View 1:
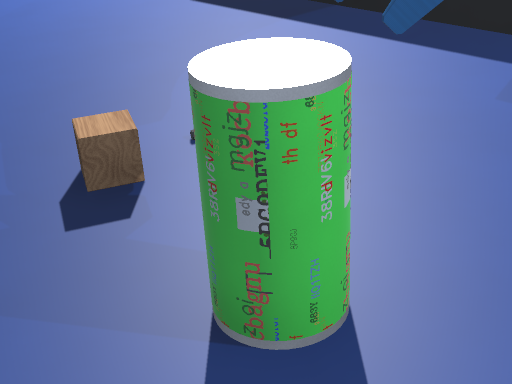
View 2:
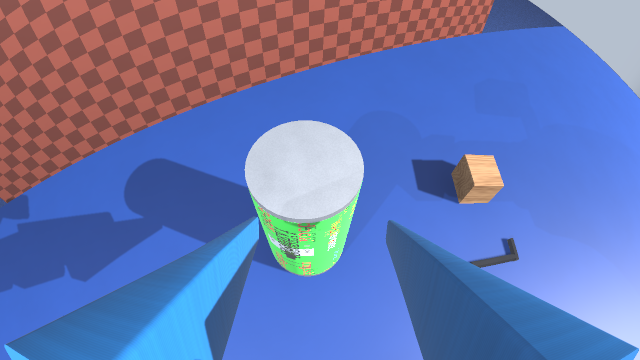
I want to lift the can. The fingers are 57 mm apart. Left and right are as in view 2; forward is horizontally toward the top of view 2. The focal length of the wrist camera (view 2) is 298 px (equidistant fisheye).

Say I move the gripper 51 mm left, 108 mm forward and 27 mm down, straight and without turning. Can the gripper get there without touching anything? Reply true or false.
false
